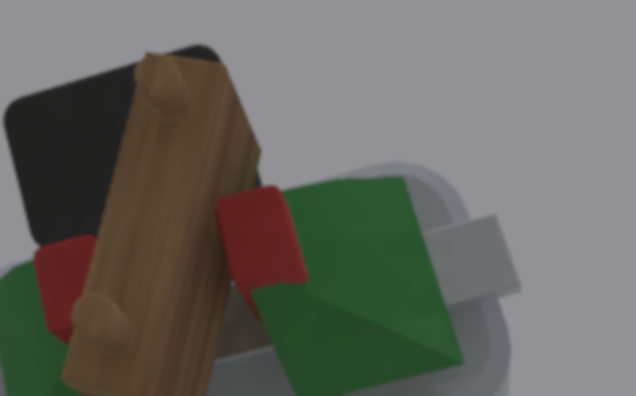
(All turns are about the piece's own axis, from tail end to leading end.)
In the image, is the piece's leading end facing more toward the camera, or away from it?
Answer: toward
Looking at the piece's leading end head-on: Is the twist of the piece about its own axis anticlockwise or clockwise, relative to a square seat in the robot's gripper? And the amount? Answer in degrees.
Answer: clockwise, 27.2 degrees
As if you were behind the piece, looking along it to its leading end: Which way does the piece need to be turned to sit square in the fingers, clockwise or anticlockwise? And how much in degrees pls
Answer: clockwise, 27.2 degrees
